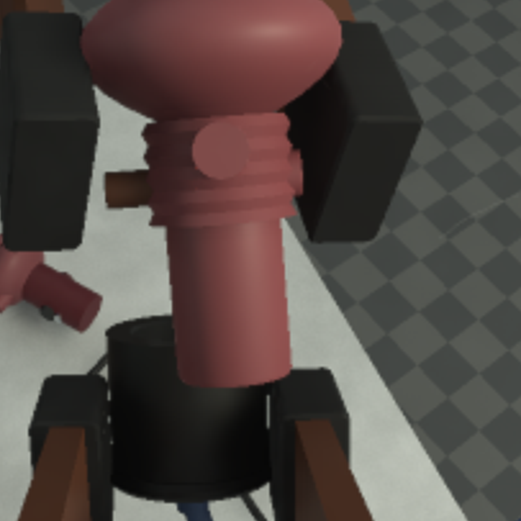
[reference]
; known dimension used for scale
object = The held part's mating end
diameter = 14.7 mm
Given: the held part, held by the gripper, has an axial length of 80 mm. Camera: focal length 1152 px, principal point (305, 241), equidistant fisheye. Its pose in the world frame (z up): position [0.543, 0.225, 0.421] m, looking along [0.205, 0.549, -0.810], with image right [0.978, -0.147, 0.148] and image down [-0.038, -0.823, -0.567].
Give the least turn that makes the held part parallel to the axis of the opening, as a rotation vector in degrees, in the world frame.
[2, 2, -2]
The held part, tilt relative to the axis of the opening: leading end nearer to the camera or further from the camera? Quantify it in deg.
2 degrees nearer
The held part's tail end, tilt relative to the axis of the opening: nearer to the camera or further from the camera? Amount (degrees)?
2 degrees further
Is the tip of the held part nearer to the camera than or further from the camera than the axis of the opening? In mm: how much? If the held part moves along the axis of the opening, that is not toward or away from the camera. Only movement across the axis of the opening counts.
32.7 mm nearer
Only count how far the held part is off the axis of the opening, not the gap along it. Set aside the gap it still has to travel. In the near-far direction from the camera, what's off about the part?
It's too near the camera.
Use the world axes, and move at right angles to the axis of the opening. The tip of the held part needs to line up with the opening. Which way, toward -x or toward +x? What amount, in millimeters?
2.7 mm -x
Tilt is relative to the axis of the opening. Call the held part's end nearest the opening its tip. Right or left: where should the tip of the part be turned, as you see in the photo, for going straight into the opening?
left
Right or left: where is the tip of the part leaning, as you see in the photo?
right
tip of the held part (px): (235, 374)
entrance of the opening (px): (186, 329)
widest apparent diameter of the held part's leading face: 108 px
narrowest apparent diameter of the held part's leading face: 23 px
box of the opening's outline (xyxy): [133, 318, 239, 340]
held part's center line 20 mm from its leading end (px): (222, 219)
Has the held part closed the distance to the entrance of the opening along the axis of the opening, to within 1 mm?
yes
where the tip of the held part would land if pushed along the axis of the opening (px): (235, 379)
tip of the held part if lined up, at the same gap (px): (186, 325)
